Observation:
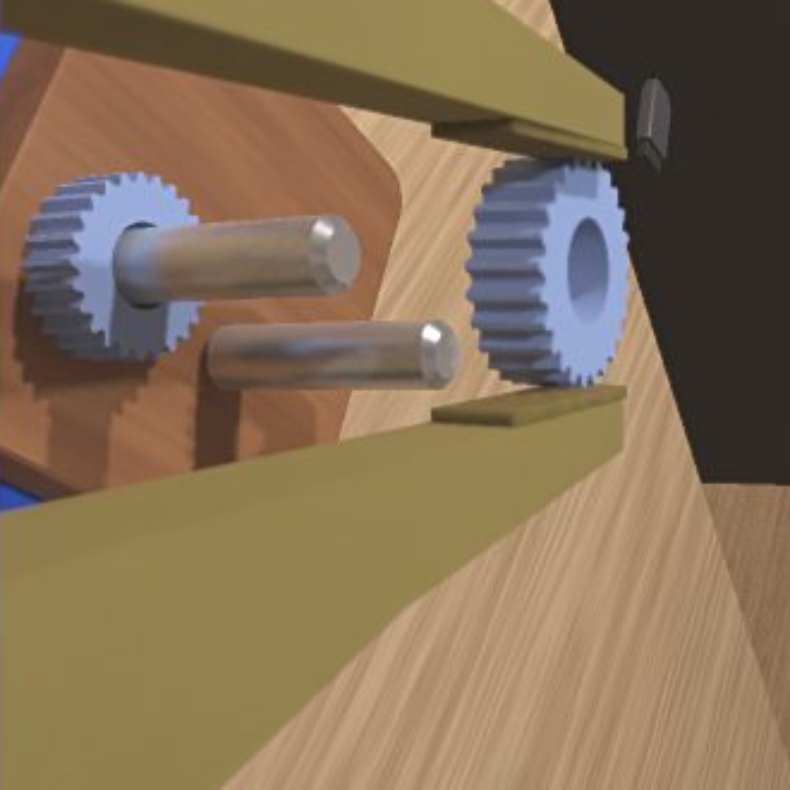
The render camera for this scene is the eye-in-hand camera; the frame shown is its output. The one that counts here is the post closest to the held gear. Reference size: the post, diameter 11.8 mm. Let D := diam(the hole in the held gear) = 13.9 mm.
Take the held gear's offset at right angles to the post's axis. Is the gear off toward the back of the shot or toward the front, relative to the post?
Toward the front
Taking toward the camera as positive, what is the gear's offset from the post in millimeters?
3.3 mm
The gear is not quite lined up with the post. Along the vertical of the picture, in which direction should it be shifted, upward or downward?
Upward
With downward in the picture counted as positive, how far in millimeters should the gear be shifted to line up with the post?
-3.6 mm
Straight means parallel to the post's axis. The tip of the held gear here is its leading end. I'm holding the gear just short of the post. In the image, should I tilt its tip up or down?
Down
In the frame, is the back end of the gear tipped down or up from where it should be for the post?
down
